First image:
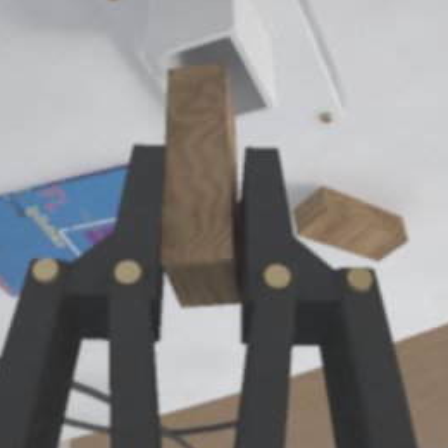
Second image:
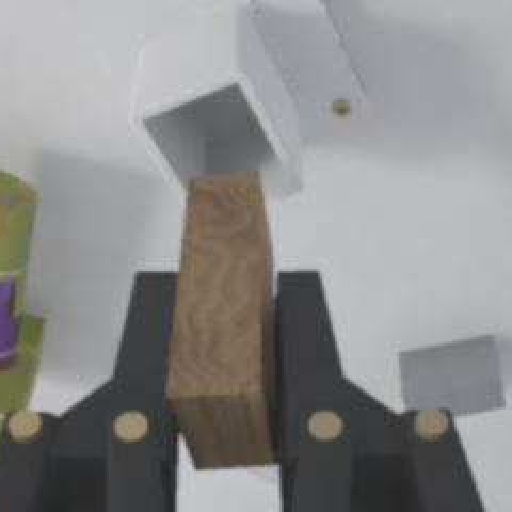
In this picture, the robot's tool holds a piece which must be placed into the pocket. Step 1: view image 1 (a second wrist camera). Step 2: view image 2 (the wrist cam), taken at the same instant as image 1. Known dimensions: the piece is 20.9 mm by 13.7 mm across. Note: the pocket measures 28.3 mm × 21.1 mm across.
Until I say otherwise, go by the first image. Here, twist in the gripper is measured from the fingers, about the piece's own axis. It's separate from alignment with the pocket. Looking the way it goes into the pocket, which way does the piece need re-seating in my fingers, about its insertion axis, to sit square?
Clockwise
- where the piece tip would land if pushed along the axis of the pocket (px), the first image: (203, 64)

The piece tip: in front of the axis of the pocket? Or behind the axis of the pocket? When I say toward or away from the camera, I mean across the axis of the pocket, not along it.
in front

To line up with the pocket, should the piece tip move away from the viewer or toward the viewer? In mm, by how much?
away, 7 mm
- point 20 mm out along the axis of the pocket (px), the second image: (218, 219)
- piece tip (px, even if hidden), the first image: (202, 93)
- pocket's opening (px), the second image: (219, 154)
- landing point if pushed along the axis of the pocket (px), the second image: (232, 181)

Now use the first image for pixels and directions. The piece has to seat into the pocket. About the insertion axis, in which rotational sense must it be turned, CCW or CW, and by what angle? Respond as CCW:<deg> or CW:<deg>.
CCW:15

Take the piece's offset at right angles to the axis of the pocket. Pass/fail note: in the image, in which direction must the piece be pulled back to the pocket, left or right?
Right

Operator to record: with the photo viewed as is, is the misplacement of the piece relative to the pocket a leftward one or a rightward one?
Leftward
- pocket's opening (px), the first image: (212, 84)
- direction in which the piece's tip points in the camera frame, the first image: [0.00, -0.87, 0.49]
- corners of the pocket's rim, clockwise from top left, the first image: (152, 60), (229, 35), (268, 107), (198, 127)
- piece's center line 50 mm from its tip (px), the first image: (204, 275)

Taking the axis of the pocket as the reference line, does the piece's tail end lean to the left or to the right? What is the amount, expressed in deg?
right, 1°

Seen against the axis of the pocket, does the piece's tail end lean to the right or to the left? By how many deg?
right, 1°
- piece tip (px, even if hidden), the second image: (232, 214)
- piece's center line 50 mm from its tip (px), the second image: (225, 421)

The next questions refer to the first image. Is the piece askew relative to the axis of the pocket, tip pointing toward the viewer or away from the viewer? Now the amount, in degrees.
toward, 2°

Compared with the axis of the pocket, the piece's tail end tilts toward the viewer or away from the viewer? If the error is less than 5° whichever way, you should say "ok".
ok
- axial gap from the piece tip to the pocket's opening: 11 mm
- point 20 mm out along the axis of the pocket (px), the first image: (212, 141)
